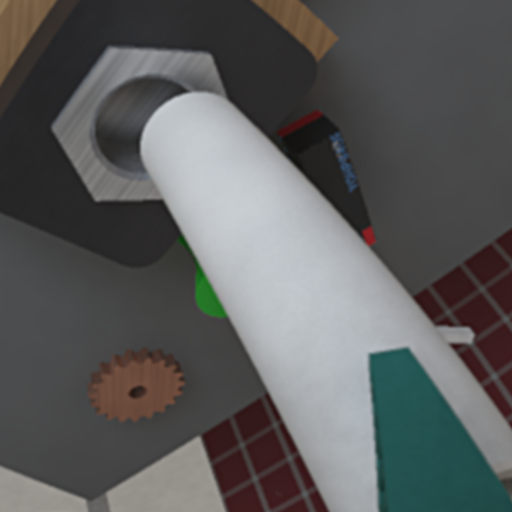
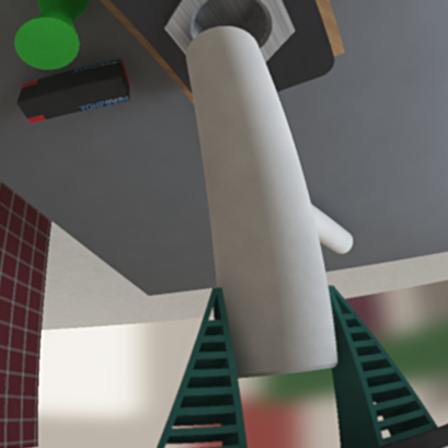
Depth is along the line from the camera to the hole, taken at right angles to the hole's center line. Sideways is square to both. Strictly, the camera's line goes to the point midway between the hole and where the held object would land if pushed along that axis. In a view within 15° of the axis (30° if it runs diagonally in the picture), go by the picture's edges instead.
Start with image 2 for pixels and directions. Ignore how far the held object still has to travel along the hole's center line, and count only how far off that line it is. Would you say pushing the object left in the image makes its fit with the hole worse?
Yes
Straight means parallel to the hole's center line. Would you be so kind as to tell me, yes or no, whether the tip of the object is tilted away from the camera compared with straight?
No
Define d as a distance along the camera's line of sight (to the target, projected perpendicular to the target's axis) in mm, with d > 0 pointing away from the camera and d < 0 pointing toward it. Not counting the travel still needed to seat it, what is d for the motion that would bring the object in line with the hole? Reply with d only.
-7.8
